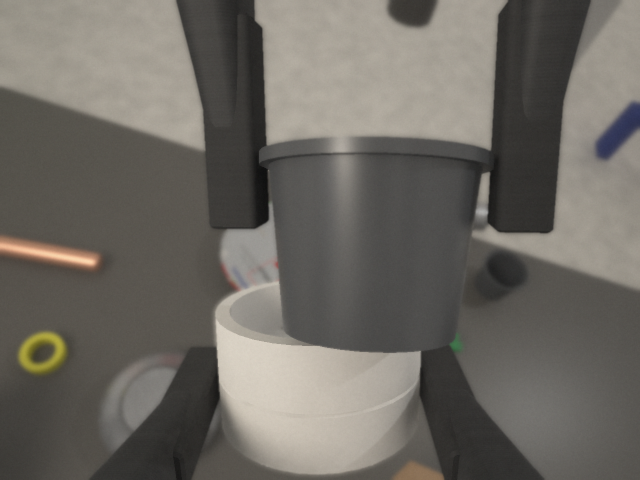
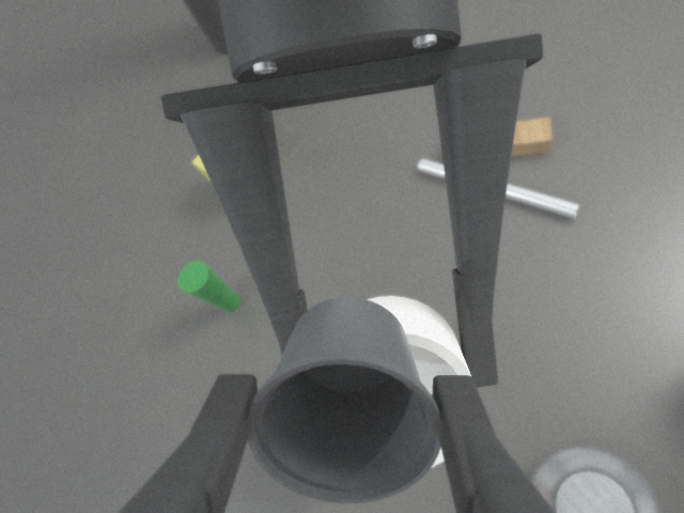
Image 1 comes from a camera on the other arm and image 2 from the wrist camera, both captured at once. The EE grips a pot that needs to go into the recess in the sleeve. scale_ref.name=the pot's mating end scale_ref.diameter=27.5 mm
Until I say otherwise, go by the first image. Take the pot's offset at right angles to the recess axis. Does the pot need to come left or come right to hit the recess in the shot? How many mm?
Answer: Left, 8.9 mm
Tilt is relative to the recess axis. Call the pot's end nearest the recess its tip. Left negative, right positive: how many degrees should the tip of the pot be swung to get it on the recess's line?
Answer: 2°
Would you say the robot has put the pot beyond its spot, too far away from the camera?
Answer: No
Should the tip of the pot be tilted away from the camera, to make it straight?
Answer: Yes
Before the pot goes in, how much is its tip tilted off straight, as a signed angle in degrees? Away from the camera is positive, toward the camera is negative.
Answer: -9°
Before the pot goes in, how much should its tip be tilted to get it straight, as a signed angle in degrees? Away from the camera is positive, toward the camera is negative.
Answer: +9°
